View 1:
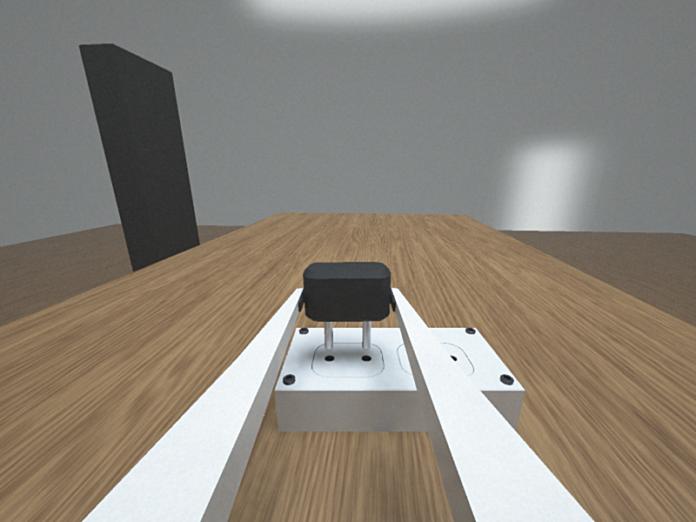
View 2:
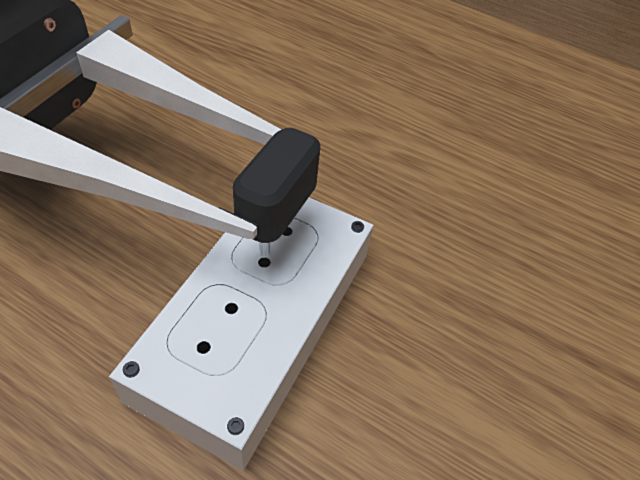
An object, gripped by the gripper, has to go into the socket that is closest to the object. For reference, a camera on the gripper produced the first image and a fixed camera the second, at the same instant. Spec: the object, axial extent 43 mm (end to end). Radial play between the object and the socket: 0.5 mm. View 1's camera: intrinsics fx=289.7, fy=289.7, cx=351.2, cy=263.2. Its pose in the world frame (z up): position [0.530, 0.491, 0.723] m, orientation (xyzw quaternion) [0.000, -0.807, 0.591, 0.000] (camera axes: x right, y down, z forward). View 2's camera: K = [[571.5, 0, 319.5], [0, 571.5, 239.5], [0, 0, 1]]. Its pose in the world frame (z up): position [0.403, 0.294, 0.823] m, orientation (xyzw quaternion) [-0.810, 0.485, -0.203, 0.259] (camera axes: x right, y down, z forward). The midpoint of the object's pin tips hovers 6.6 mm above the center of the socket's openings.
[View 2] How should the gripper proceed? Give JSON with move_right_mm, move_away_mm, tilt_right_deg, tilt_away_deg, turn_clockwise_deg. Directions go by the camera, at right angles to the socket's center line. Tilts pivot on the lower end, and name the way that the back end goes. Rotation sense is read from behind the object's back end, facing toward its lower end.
{"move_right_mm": -0.1, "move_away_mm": -0.1, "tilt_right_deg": 0, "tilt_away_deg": 0, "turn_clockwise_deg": 0}
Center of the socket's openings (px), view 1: [348, 358]
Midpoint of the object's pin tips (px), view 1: [347, 347]
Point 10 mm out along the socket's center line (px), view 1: [347, 341]
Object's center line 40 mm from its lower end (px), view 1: [347, 273]
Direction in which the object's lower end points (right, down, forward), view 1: [0.00, 0.95, 0.30]
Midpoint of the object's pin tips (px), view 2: [276, 236]
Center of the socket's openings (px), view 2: [275, 246]
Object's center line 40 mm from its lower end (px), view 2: [278, 166]
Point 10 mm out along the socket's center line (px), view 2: [276, 231]
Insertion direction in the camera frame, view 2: [-0.08, 0.62, 0.78]
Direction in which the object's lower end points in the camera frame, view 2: [-0.08, 0.62, 0.78]
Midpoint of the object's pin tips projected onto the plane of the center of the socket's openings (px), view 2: [275, 246]
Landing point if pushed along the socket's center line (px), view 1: [347, 358]
